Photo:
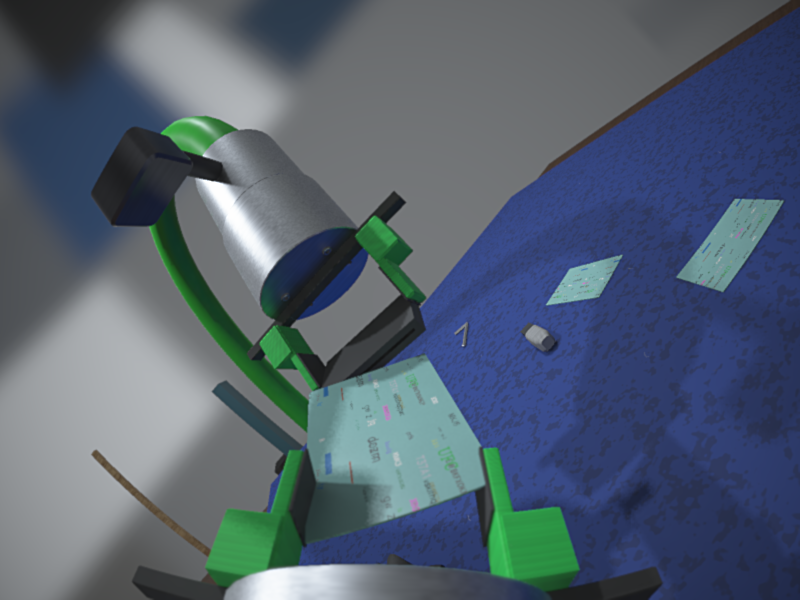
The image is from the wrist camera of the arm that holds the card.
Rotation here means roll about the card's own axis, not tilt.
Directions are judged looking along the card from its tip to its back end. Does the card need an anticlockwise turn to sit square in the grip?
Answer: yes
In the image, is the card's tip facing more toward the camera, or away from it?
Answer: away
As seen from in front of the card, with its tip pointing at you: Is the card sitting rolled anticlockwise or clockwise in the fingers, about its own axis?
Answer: clockwise
